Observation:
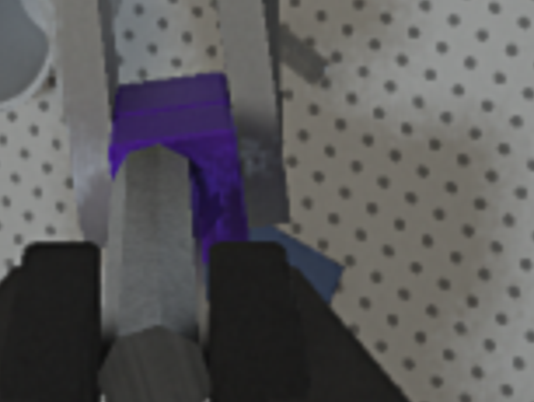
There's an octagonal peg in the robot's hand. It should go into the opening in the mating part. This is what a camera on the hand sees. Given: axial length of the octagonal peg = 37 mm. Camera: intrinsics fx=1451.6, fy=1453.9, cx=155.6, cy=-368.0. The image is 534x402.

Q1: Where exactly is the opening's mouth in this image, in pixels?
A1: (179, 202)

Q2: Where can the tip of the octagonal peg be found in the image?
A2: (154, 186)

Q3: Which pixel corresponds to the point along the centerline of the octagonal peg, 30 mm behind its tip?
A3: (154, 334)

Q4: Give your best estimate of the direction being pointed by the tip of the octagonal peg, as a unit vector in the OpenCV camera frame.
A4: [0.00, 0.00, 1.00]

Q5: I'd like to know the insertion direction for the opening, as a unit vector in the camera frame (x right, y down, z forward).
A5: [0.01, 0.05, 1.00]

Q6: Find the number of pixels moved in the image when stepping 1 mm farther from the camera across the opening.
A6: 10.1

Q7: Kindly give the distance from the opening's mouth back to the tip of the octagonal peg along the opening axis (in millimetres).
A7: 3 mm

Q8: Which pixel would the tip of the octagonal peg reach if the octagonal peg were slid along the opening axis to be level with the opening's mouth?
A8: (155, 175)

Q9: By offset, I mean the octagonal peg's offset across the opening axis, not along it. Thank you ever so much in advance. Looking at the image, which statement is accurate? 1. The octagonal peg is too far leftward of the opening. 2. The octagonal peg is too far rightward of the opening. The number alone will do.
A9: 1

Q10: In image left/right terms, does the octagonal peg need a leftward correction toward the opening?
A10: No

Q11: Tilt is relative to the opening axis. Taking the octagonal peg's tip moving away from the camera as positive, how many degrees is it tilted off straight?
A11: -3°

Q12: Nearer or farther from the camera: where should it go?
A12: farther

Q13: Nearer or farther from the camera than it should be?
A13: nearer

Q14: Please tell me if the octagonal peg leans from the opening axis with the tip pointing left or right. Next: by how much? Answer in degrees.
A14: Left, 1°
